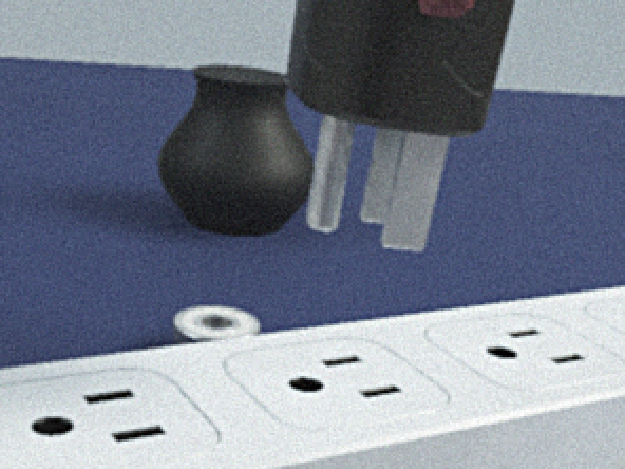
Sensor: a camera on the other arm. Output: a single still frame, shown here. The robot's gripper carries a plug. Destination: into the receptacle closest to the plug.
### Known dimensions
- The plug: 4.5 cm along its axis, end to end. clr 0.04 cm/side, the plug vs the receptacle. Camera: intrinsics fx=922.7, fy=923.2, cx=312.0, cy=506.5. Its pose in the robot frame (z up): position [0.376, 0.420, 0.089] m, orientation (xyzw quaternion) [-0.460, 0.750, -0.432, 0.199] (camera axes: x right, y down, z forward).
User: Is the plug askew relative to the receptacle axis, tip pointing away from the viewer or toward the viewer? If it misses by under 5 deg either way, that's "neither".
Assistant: neither
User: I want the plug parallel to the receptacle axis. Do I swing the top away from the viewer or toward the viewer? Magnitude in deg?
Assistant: 1 deg toward
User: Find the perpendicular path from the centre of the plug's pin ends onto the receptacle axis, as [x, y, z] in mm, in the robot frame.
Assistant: [4.8, -2.5, 0.0]
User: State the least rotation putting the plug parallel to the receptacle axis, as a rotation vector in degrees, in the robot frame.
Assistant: [-4, 1, 0]
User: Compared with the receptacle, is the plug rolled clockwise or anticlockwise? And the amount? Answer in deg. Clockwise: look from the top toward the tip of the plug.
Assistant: 19 deg clockwise
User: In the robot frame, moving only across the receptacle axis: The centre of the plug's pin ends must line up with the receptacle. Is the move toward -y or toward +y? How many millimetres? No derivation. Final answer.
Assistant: 3 mm -y
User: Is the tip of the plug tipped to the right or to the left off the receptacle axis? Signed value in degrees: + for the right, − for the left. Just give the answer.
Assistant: -4
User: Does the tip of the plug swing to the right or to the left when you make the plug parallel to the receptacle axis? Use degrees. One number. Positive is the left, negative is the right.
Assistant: -4
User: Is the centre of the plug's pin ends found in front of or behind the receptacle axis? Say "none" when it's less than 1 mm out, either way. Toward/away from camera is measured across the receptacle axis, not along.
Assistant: in front
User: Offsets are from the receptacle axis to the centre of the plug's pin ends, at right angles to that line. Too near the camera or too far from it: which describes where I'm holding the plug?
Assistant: Too near the camera.
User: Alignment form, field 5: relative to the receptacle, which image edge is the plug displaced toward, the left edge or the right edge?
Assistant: Right edge
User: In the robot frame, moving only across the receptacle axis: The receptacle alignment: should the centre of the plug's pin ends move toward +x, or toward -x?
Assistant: +x
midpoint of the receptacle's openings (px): (335, 379)
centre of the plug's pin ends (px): (358, 231)
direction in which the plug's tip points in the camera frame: [-0.16, 0.83, 0.53]
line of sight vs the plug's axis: 75 deg
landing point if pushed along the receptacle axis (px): (337, 394)
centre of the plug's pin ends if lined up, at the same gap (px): (355, 220)
